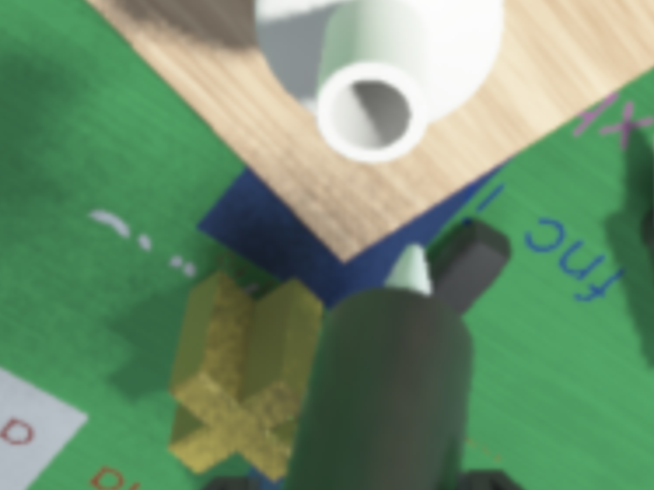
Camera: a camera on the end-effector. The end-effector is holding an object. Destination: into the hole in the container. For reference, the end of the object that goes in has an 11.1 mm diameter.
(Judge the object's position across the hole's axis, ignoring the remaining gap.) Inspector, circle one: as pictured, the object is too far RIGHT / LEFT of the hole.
Right
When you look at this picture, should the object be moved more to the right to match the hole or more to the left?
left
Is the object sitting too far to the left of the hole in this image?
No
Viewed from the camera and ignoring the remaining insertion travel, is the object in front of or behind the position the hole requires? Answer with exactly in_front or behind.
behind
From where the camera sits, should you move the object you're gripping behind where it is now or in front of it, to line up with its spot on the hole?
In front
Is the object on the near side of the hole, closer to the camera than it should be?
No
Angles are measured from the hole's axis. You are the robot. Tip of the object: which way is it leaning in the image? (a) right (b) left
a
